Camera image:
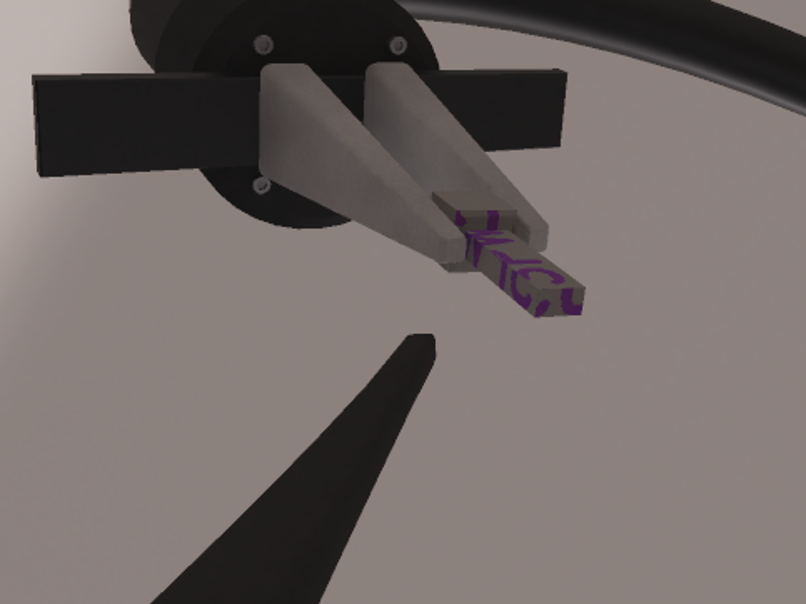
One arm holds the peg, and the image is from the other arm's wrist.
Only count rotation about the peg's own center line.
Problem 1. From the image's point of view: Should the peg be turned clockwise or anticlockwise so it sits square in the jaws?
Anticlockwise
